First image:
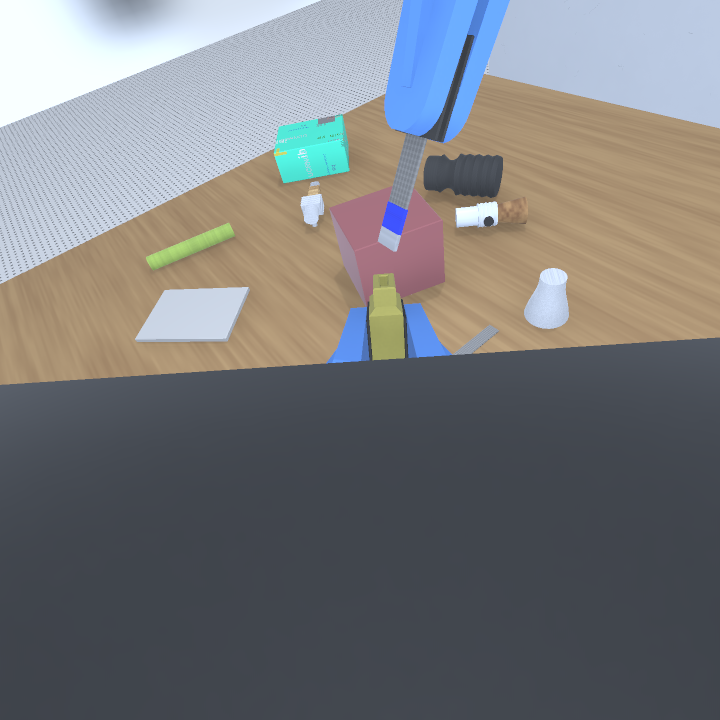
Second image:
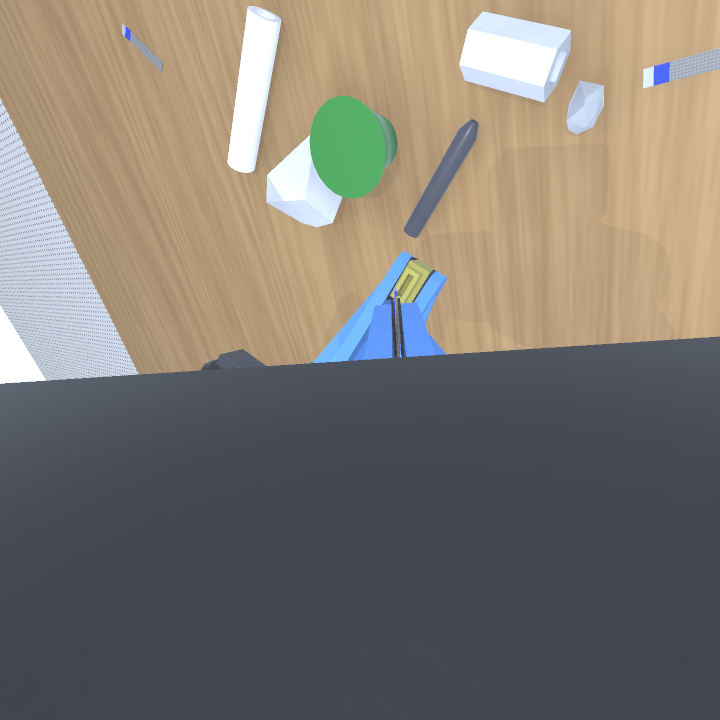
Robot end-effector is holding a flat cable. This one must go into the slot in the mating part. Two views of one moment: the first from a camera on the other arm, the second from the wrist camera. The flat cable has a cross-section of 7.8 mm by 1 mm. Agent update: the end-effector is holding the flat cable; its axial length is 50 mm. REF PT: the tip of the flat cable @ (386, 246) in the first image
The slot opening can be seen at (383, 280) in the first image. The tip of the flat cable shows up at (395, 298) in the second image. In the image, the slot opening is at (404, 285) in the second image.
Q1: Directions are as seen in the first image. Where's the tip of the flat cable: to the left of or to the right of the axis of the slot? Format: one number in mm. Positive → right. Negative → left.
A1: 1.4
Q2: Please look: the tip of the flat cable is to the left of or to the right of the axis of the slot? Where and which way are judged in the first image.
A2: Right
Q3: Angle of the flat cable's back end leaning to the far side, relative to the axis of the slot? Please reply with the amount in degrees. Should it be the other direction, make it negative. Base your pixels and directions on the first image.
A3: 1
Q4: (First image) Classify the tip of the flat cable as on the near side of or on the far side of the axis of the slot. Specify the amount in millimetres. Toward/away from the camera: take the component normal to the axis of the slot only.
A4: Near side, 3.7 mm
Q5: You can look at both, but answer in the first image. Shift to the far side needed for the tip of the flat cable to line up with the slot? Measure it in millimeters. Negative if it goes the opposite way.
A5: 3.7
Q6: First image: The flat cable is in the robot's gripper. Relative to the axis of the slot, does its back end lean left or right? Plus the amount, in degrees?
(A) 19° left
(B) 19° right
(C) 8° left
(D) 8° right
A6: B
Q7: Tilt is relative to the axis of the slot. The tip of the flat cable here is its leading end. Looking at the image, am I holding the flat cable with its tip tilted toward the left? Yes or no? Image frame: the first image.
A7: Yes
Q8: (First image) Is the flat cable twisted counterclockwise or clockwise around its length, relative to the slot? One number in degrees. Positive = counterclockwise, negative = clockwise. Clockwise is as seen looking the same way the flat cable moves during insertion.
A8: 29
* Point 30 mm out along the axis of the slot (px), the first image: (375, 157)
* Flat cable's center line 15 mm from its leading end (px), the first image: (403, 183)
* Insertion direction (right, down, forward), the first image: [0.08, 0.88, 0.47]
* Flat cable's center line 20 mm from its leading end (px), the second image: (396, 315)
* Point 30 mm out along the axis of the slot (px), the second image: (380, 293)
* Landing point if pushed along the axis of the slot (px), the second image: (402, 296)
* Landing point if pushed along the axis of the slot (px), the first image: (389, 284)
